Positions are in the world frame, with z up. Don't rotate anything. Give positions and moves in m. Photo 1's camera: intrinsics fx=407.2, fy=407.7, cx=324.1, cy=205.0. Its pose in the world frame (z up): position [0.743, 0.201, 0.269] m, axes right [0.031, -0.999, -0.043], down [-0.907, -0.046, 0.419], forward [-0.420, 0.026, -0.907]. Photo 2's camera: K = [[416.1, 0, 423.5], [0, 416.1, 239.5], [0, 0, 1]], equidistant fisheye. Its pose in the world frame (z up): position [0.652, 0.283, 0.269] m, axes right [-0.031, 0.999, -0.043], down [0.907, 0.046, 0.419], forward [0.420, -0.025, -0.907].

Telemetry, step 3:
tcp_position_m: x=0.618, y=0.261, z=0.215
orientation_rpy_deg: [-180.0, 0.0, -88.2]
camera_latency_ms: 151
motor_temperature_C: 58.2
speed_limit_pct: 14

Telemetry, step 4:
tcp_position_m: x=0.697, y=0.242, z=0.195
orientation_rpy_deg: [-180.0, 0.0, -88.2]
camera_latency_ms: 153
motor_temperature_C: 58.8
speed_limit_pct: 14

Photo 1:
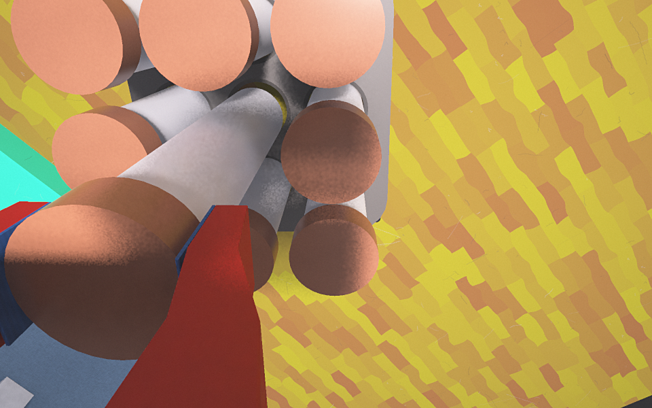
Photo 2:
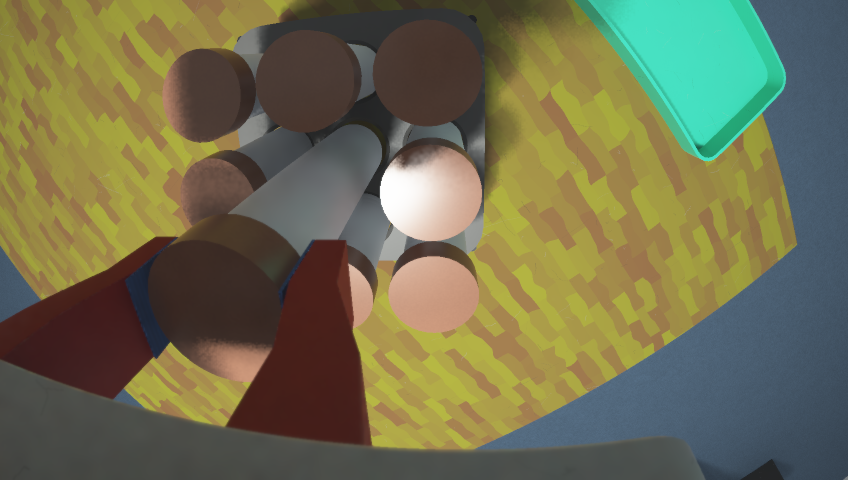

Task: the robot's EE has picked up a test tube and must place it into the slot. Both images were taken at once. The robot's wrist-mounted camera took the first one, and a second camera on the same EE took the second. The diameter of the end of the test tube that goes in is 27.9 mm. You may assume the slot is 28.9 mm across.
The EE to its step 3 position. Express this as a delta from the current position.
x=-0.079, y=0.019, z=0.020
